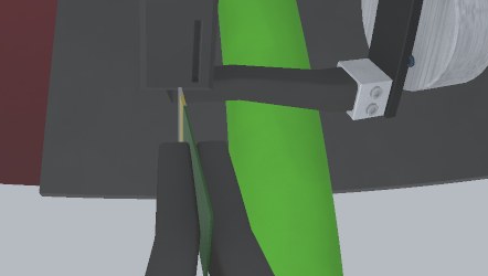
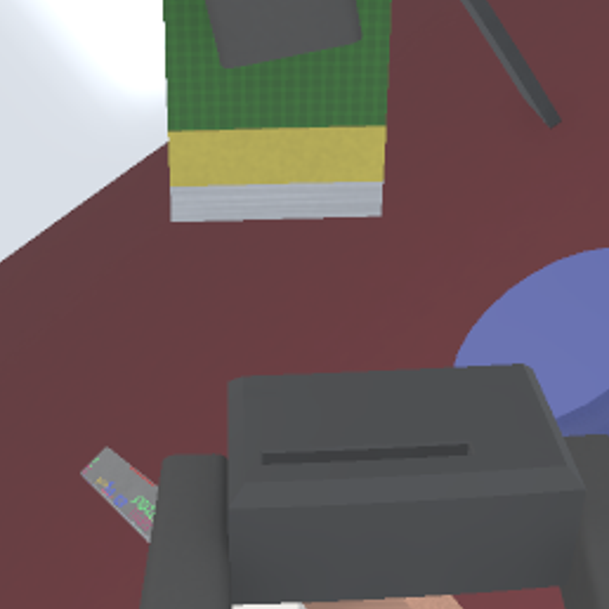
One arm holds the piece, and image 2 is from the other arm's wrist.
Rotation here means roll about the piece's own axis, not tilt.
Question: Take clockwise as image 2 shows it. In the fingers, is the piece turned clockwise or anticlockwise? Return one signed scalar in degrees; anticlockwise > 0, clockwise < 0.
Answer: 2
